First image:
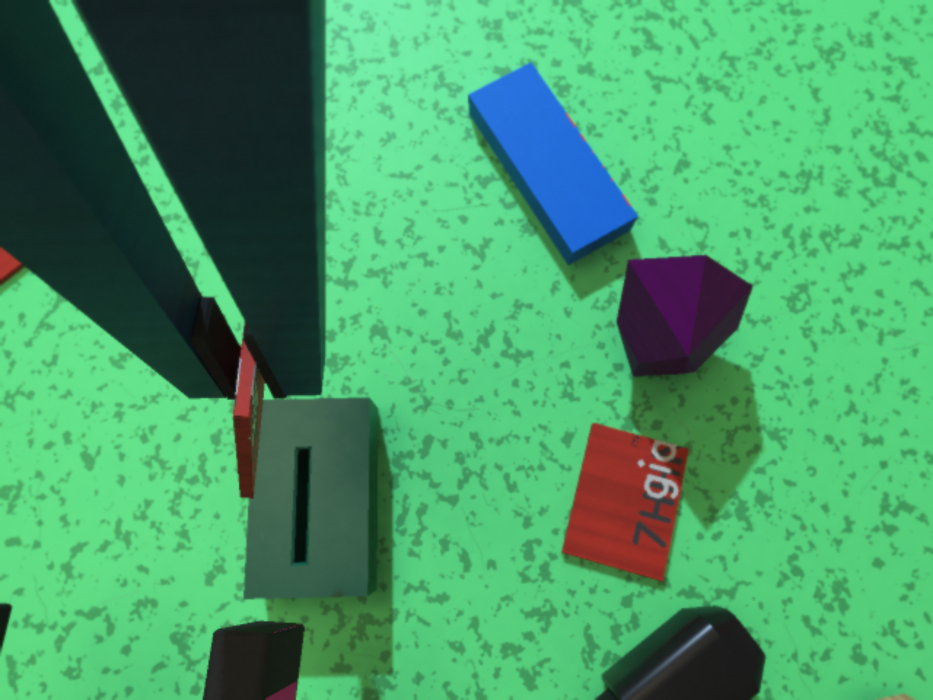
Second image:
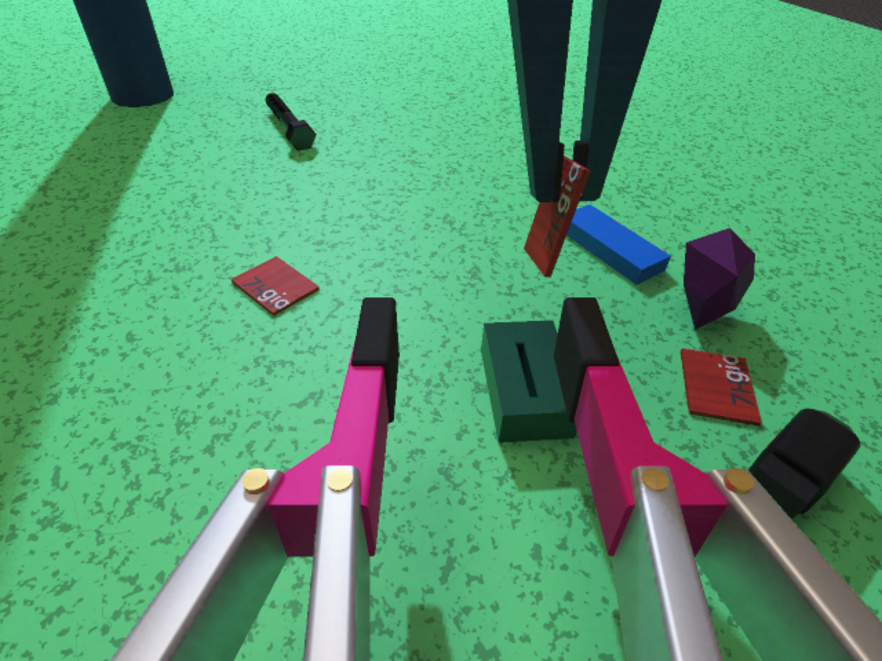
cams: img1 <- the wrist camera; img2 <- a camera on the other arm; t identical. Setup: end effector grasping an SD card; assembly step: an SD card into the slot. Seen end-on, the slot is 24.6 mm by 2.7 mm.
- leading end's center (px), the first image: [253, 431]
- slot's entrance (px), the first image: [301, 505]
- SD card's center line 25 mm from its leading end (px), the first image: [251, 361]
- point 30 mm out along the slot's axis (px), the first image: [261, 500]
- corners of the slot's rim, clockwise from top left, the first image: [297, 449], [309, 449], [305, 563], [293, 563]
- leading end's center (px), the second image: [536, 262]
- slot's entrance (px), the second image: [527, 368]
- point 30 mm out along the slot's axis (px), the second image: [539, 303]
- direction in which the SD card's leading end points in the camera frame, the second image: [-0.25, 0.87, 0.43]
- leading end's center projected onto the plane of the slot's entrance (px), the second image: [521, 344]
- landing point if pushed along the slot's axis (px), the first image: [303, 452]
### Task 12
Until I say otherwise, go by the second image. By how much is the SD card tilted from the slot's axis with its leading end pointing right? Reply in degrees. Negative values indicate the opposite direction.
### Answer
-9
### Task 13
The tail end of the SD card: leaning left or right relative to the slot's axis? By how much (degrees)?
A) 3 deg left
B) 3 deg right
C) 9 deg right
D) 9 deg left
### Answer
C
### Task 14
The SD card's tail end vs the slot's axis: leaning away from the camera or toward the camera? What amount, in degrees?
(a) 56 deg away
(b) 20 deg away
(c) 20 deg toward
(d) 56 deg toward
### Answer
b
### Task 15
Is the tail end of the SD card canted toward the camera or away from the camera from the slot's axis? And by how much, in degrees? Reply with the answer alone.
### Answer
away, 20 deg
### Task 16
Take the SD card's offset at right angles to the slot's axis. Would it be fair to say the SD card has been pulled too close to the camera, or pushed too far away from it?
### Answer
pushed
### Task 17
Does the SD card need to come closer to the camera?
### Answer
Yes.
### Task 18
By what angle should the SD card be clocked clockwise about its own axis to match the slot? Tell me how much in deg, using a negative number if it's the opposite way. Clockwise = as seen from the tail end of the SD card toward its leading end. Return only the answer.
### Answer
0
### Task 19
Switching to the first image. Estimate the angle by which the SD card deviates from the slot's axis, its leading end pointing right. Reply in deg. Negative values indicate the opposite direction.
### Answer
-14
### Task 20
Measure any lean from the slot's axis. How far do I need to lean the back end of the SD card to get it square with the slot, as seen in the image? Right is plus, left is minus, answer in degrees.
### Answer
-14°
